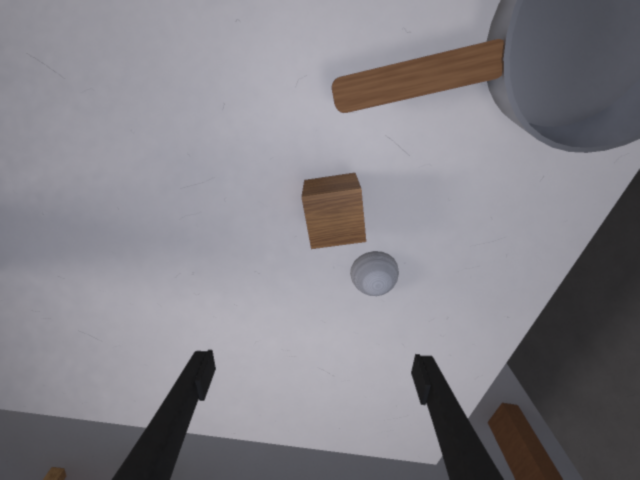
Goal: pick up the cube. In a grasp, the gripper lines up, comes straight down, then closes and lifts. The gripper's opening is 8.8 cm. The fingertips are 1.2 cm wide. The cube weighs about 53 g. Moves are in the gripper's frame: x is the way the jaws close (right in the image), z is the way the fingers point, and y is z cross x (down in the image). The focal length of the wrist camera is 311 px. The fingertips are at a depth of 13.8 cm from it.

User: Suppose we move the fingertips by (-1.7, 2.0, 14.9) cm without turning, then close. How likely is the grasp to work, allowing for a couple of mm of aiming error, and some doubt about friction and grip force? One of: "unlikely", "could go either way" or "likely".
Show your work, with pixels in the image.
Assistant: Open fingertips: (248, 242) and (346, 244)
Their height above the table: 1.5 cm
Way in: clear.
Between the pads: nothing. They close 0.4 cm to the side of it.
Answer: unlikely
